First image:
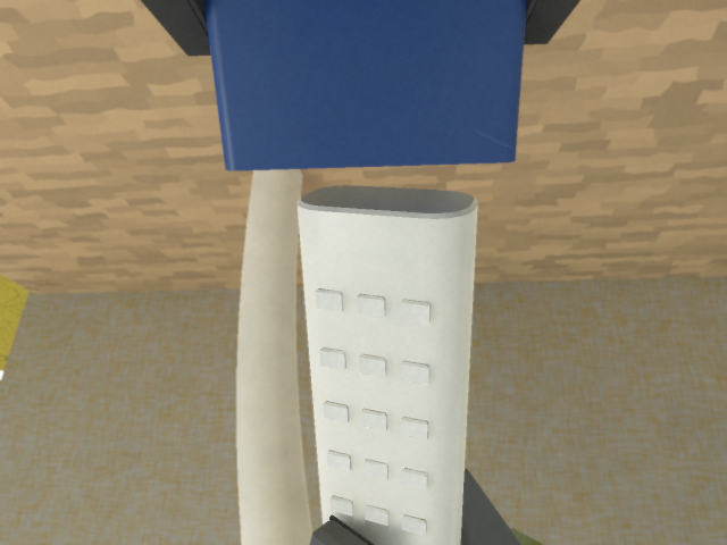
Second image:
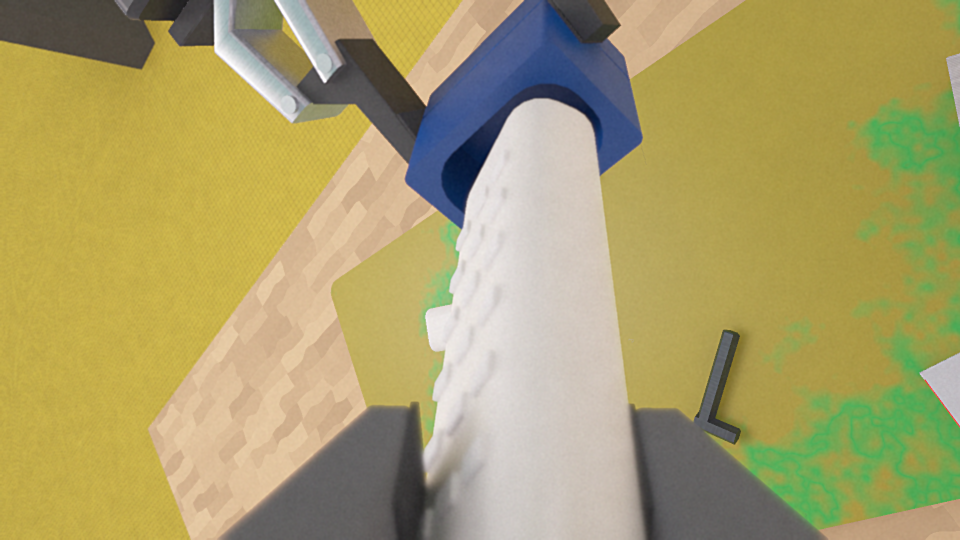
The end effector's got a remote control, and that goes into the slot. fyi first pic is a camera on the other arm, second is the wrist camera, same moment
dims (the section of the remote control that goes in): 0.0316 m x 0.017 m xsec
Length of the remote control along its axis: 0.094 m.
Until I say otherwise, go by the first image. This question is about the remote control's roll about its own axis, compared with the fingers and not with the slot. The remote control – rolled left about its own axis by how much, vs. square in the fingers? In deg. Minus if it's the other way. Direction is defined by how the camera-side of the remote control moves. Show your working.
Across its tip, its midline runs from (308, 193) to (472, 203)
Square in the fingers, that would run from (329, 185) to (455, 213)
So it's rolled about 26° right
Answer: -26
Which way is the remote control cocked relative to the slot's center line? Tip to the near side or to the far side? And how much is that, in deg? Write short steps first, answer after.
Tip at (385, 197)
50 mm back along its center line: (389, 430)
If it were straight, that would be at (389, 431)
The difference has a component of 1.6 px to the far side
At about 3.06 px/mm, that's 1.6 / 3.06 = 0.5 mm
Its rear end leans asin(0.5 / 50) = 1° that way, so its tip points to the near side
Answer: Near side, 1 deg
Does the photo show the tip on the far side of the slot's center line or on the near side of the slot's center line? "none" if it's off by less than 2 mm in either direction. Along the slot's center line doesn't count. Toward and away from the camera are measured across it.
none
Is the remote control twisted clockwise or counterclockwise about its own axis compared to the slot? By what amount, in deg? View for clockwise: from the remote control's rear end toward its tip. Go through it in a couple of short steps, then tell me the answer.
Across its tip, its midline runs from (308, 193) to (472, 203)
Matched to the slot, that would run from (299, 200) to (471, 195)
So it's rolled about 20° counterclockwise
Answer: Counterclockwise, 20 deg
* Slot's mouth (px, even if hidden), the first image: (369, 151)
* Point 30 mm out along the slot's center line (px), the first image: (373, 311)
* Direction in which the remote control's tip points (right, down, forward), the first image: [-0.03, -0.93, -0.38]
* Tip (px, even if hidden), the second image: (528, 171)
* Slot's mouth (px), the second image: (519, 159)
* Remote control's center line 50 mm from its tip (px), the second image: (523, 351)
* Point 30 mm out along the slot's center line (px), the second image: (514, 244)
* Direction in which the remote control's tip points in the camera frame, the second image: [0.07, -0.62, 0.79]
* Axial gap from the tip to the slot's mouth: 8.1 mm
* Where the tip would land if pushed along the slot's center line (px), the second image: (529, 152)
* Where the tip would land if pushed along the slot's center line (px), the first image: (384, 151)
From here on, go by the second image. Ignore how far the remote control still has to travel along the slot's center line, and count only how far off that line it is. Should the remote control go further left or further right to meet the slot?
left
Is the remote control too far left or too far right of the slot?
right
